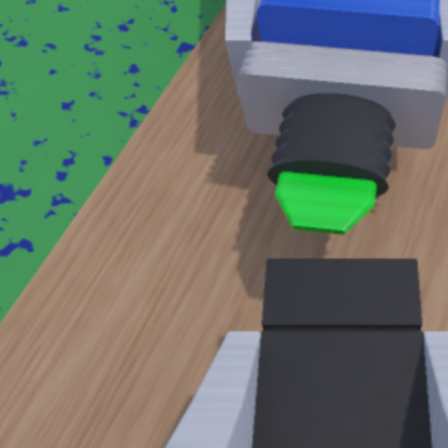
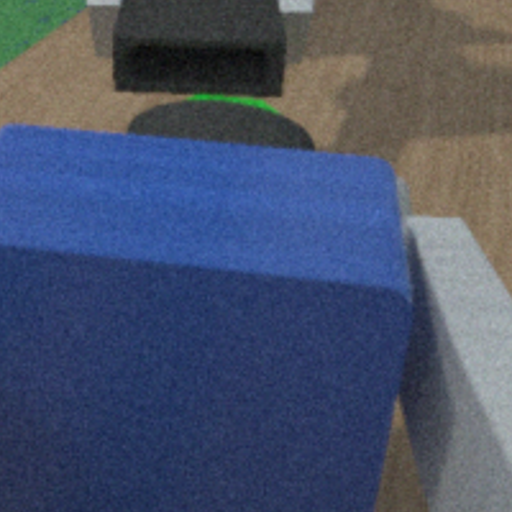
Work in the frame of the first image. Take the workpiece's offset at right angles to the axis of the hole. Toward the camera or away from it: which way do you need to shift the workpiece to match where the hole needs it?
Toward
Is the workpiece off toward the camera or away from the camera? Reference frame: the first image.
away from the camera
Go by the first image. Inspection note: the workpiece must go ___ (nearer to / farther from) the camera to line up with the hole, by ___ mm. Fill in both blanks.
Nearer to, 1.5 mm
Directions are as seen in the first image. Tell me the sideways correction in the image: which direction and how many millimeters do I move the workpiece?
Right, 5.7 mm
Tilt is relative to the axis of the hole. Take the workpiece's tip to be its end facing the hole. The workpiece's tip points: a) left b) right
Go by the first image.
a
